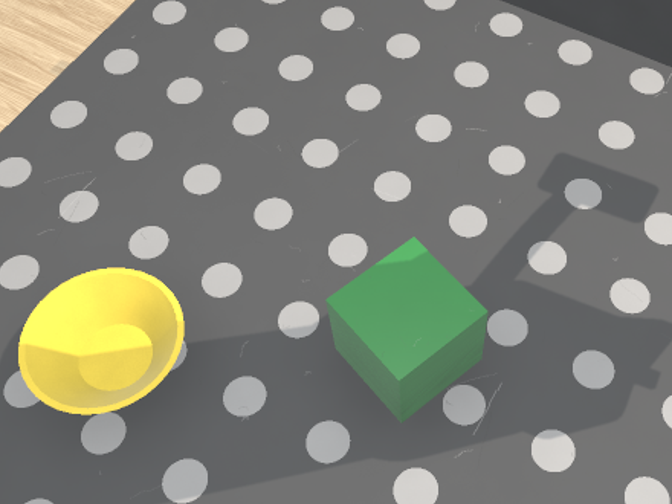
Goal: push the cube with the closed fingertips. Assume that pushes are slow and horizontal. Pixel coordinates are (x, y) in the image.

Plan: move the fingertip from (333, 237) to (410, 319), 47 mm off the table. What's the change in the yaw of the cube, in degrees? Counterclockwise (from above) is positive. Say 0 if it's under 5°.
0
